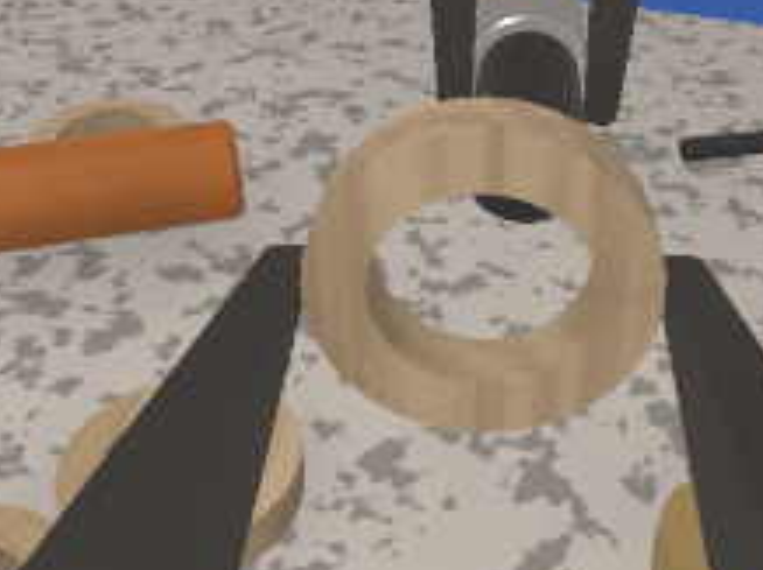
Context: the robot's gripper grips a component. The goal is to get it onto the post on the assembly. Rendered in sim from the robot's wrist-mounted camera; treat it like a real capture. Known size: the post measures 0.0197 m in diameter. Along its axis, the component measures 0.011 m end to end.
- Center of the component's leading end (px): (483, 252)
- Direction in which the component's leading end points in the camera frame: [0.03, -0.48, 0.88]
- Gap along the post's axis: 17 mm
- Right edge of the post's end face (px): (575, 178)
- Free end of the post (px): (525, 174)
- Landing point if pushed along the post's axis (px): (489, 197)
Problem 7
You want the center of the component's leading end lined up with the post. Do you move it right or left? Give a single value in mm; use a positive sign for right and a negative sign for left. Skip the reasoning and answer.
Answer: 5
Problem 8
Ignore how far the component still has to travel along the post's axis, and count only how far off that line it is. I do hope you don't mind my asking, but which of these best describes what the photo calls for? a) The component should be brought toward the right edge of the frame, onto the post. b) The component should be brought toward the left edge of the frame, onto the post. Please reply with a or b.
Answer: a
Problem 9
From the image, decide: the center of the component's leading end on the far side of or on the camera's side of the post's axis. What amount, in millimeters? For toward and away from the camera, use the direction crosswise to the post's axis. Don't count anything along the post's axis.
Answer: 4 mm to the far side
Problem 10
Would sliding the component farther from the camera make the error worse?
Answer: Yes
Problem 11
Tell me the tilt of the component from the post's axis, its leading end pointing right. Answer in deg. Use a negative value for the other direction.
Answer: -2
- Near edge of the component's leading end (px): (492, 96)
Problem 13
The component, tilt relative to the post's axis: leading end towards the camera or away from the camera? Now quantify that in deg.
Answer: 2° towards
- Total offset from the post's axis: 7 mm
